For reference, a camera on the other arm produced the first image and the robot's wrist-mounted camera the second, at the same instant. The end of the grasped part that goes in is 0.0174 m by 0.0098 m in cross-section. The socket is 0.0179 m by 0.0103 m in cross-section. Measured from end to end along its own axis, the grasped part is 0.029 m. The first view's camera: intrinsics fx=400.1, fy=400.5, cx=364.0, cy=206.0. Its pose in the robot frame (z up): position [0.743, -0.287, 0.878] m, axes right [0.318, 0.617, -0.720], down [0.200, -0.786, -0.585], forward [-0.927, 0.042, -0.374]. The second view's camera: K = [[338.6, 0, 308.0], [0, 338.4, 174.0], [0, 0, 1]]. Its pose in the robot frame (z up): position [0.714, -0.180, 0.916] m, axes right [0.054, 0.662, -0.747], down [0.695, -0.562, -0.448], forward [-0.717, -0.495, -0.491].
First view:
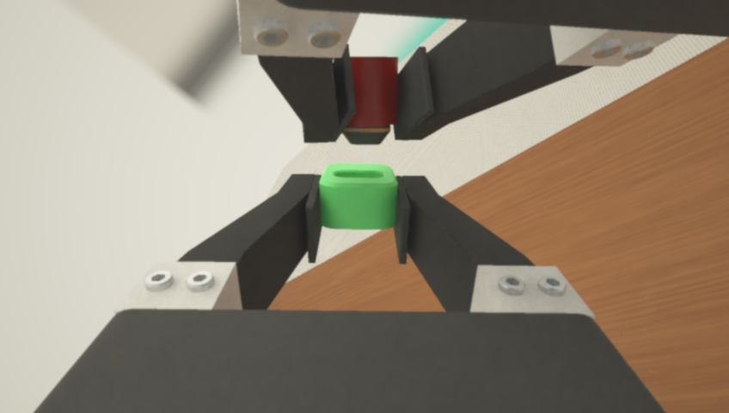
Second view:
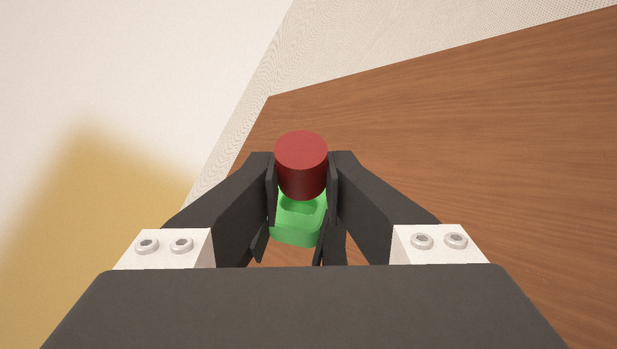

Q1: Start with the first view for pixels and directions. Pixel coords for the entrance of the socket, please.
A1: [359, 173]

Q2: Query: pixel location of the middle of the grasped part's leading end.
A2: [365, 143]

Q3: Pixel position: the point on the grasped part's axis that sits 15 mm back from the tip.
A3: [365, 99]

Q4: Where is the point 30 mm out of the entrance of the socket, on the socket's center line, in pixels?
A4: [360, 87]

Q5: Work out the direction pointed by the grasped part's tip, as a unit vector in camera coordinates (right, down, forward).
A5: [0.00, 0.94, 0.34]

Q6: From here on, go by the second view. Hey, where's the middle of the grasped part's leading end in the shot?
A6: [302, 190]

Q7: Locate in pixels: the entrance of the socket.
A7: [299, 203]

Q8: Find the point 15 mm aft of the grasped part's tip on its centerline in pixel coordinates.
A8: [301, 170]

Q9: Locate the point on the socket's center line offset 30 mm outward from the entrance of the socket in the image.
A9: [298, 162]

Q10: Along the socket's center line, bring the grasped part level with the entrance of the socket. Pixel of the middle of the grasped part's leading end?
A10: [303, 204]

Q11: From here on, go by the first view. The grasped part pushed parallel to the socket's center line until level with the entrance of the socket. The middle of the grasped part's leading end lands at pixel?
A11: [364, 174]

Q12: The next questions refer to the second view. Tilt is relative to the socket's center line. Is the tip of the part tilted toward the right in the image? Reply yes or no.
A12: yes

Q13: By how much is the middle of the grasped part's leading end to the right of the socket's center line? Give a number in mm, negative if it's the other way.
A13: 1.9

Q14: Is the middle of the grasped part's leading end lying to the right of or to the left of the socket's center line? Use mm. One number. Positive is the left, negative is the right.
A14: -1.9

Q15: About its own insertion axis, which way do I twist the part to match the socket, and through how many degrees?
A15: Counterclockwise, through 3.2 degrees.

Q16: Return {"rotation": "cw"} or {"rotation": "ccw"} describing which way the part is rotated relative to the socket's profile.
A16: {"rotation": "cw"}

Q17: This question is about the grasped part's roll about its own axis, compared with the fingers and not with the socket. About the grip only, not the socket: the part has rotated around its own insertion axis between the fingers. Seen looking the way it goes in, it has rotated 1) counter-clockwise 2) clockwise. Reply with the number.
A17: 2

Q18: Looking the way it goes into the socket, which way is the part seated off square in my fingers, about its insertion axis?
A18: Clockwise
